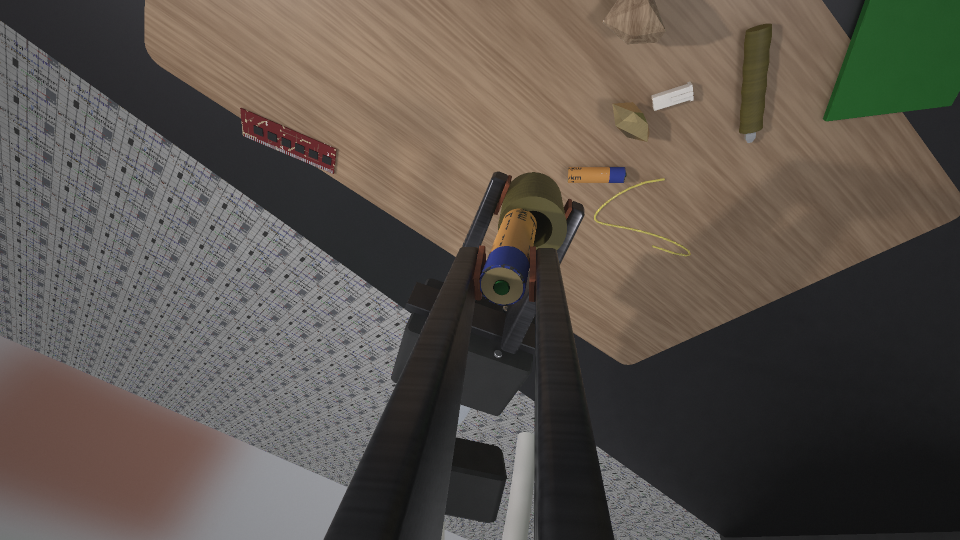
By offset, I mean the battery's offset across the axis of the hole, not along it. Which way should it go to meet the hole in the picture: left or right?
Right
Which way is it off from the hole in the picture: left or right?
Left
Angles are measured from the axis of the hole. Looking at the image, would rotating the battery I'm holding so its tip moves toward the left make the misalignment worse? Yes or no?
No
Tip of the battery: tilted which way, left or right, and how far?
4° to the right
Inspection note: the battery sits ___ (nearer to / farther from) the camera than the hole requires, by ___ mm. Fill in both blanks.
Nearer to, 2.5 mm
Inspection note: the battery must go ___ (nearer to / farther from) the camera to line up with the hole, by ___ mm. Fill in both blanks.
Farther from, 2.5 mm
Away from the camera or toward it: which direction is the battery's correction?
Away from the camera.
